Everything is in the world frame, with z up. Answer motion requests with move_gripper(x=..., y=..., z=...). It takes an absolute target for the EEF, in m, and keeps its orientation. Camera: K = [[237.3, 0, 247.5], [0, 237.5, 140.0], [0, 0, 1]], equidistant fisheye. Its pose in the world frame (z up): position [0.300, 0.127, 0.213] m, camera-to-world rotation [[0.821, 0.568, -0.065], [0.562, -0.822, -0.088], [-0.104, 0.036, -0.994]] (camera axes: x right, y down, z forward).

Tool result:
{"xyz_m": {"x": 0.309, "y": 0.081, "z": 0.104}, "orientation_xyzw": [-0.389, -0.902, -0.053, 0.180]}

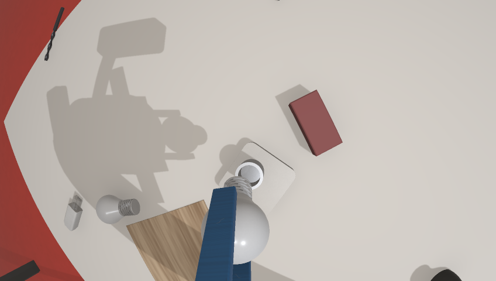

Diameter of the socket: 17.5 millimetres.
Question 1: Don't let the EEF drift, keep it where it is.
move_gripper(x=0.309, y=0.081, z=0.104)
